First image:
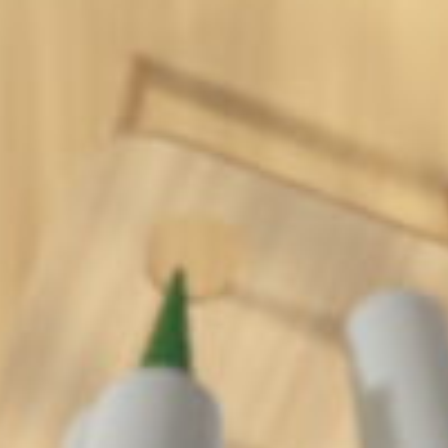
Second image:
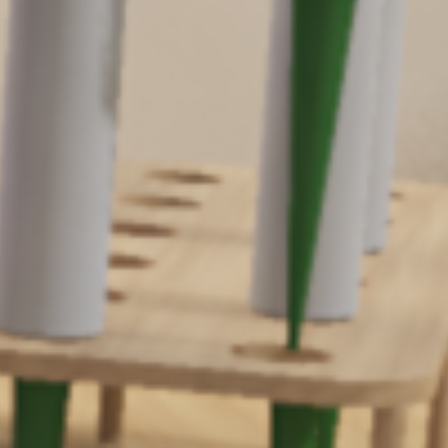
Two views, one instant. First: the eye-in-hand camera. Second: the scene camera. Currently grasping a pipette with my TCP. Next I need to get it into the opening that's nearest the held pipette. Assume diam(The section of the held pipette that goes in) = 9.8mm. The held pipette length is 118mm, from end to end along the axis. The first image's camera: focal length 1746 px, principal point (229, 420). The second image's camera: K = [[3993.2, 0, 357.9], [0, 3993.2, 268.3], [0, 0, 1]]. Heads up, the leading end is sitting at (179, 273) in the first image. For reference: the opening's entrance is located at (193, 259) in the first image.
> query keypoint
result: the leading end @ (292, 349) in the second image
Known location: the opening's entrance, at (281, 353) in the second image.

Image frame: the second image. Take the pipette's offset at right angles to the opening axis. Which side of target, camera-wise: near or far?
Far.
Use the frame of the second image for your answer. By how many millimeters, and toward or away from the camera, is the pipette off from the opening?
3 mm away from the camera.
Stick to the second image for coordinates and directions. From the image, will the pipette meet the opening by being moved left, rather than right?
Yes
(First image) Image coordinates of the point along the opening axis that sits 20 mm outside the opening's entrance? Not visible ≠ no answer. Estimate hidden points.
(189, 308)
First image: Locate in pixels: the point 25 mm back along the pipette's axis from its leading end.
(170, 336)
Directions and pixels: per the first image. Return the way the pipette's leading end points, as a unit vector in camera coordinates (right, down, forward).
[0.02, -0.43, 0.90]
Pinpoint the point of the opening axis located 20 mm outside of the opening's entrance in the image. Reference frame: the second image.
(292, 212)
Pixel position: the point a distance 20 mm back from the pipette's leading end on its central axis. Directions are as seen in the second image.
(305, 209)
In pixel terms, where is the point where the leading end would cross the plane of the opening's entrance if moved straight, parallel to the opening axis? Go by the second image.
(292, 350)
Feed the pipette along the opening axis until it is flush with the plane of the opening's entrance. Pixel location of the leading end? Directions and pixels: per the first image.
(179, 273)
